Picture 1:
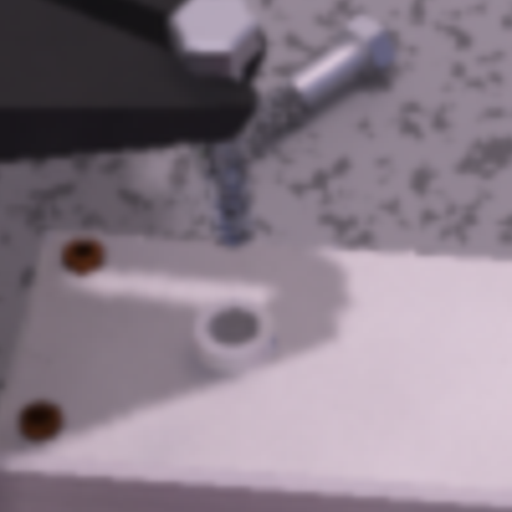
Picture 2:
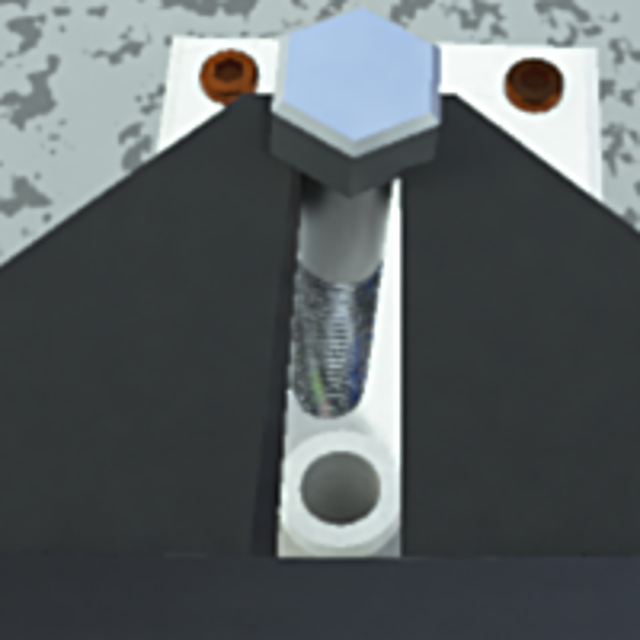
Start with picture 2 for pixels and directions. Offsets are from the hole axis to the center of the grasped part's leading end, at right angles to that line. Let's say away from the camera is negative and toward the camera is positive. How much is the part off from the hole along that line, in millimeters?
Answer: -0.9 mm

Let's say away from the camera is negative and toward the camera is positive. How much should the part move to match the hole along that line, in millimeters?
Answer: +0.9 mm

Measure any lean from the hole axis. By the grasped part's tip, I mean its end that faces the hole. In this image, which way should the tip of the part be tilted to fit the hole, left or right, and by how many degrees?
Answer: Right, 5 degrees
